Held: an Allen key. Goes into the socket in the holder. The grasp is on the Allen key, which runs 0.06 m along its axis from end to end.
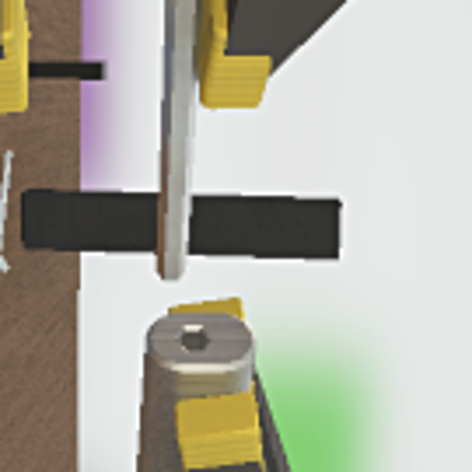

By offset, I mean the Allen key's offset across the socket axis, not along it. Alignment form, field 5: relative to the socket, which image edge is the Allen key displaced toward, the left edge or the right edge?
Left edge
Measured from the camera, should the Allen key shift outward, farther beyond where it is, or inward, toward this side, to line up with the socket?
Inward
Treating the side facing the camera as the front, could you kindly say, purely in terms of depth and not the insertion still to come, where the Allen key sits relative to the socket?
Behind it
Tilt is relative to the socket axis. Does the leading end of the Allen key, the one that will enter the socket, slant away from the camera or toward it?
away
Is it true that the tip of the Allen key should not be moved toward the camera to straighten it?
No
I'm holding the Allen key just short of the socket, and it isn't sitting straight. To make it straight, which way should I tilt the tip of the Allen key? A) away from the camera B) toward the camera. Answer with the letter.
B
